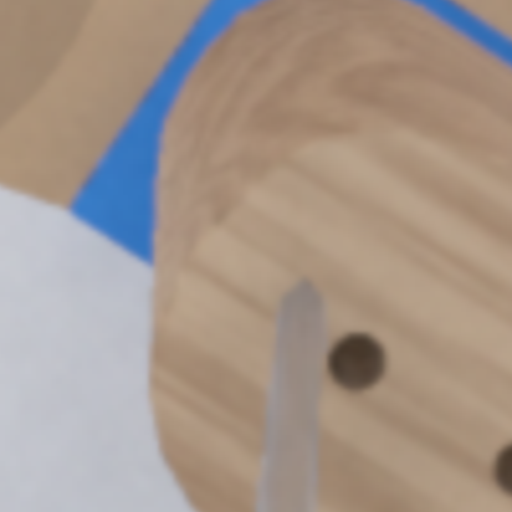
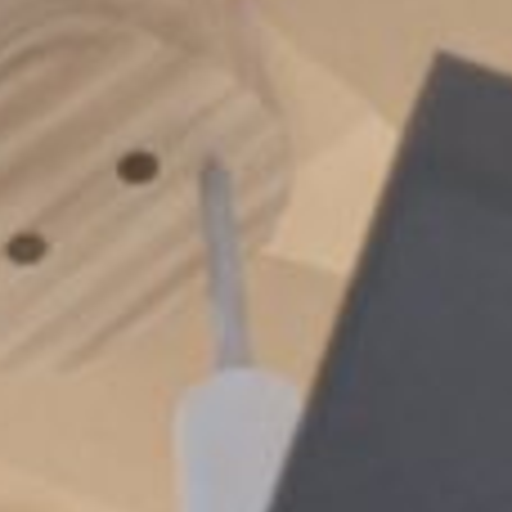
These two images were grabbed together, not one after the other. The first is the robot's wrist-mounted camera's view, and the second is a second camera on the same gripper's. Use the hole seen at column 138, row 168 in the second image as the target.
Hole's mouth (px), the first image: (357, 361)
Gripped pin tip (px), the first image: (304, 280)
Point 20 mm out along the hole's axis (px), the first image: (387, 494)
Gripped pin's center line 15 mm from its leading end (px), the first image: (295, 396)
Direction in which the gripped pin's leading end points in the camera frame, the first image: [-0.01, -0.14, 0.99]
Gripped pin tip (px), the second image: (211, 155)
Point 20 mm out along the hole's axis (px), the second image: (164, 310)
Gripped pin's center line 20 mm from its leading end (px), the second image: (224, 273)
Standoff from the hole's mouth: 1.1 mm
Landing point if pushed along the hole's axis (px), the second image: (209, 147)
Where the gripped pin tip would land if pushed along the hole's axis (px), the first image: (303, 275)
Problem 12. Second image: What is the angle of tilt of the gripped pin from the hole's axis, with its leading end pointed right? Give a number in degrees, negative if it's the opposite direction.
+3
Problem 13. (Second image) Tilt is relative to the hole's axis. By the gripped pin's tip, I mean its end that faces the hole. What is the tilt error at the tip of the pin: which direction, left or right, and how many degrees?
Right, 3°
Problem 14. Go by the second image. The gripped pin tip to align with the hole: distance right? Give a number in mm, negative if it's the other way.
-6.0
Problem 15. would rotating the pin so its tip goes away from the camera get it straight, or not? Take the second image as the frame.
no
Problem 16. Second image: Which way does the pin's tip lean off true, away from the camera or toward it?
Away
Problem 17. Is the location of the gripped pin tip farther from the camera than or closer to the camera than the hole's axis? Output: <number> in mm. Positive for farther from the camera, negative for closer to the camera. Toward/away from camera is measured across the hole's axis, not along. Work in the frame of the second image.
-0.6
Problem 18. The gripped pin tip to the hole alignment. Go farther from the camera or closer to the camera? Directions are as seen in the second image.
Farther
